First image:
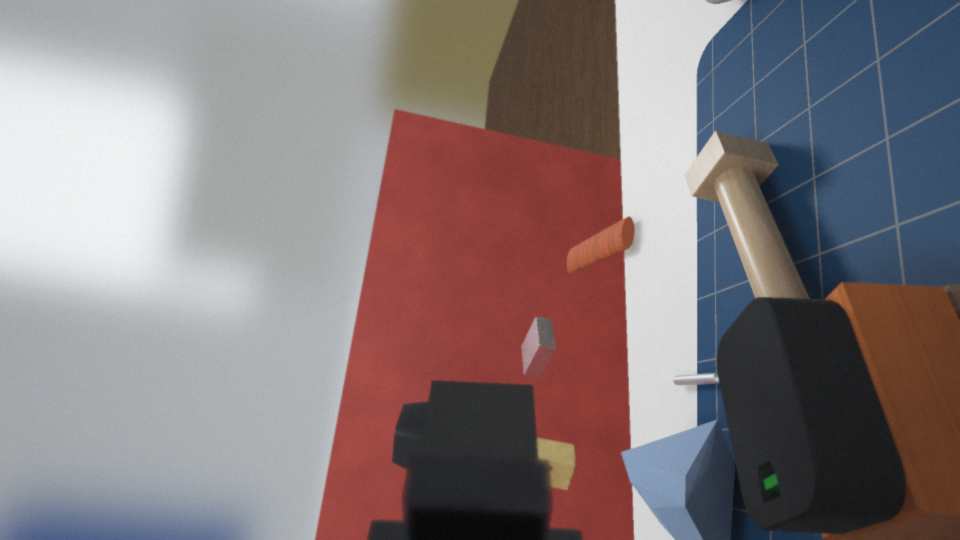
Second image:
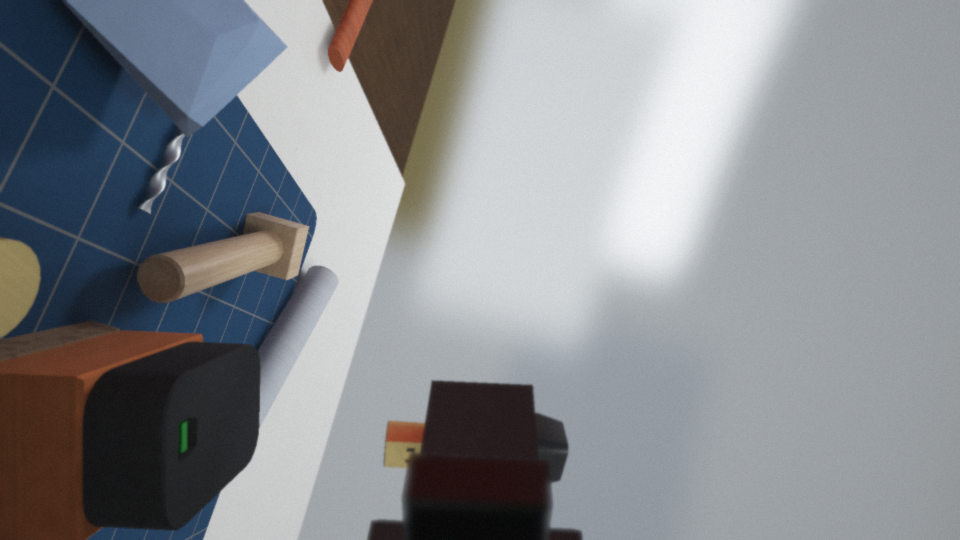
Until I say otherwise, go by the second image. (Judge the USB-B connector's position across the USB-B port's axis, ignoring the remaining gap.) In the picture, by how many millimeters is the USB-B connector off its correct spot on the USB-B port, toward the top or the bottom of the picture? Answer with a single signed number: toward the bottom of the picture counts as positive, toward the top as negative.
-1 mm
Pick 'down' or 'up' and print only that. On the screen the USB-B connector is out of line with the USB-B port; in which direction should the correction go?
down
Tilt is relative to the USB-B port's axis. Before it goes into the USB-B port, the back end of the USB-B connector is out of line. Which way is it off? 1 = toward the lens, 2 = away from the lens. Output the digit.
2
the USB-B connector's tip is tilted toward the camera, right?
yes
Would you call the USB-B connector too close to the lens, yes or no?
No
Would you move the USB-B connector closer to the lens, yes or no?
Yes
